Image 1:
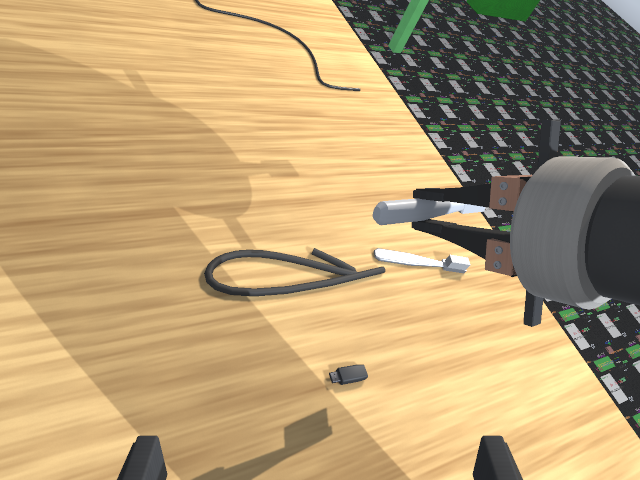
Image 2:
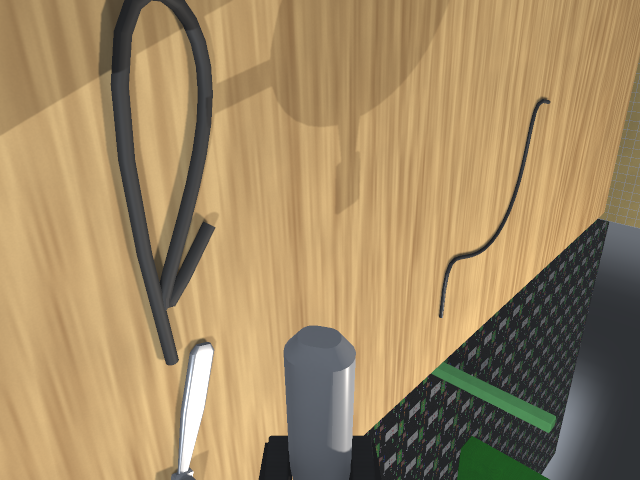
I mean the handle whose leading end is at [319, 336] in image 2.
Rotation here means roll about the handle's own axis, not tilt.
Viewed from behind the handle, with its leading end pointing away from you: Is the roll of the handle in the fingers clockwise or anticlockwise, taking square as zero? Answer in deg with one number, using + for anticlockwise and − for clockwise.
14

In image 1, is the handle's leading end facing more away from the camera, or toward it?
toward
